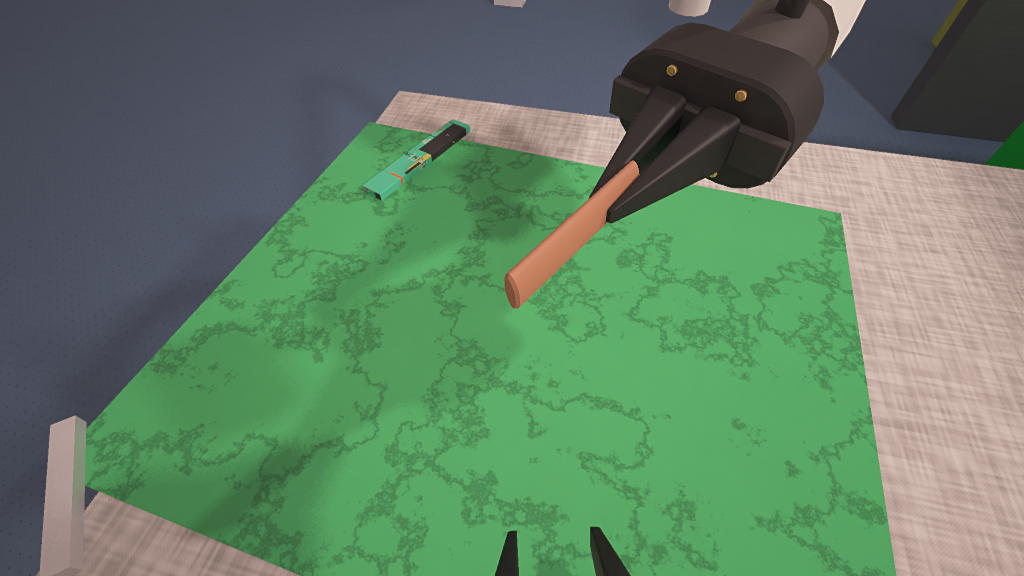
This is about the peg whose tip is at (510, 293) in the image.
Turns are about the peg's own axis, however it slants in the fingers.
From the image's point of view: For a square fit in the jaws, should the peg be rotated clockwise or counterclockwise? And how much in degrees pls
5.7 degrees clockwise
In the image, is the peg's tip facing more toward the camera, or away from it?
Toward
